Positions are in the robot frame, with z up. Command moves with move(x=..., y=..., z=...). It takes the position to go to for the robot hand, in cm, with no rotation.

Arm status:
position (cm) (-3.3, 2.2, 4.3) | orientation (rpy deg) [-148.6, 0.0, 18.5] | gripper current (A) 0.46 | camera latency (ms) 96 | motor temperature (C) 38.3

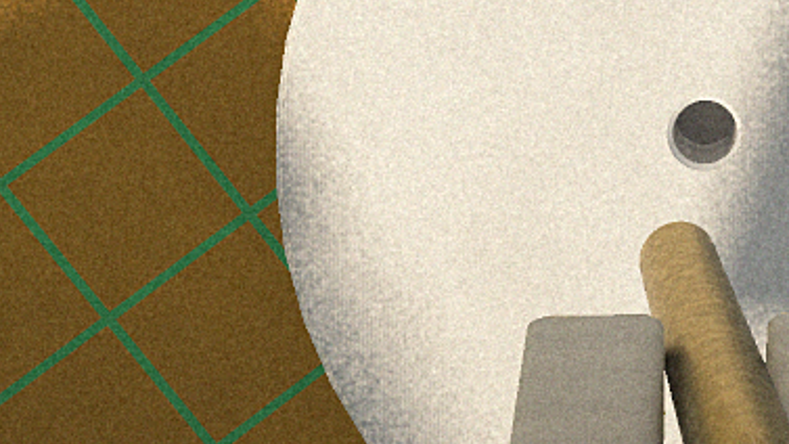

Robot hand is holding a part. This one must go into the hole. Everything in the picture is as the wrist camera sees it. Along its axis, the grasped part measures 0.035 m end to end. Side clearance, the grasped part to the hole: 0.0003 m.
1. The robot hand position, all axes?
(-3.3, 2.2, 4.3)
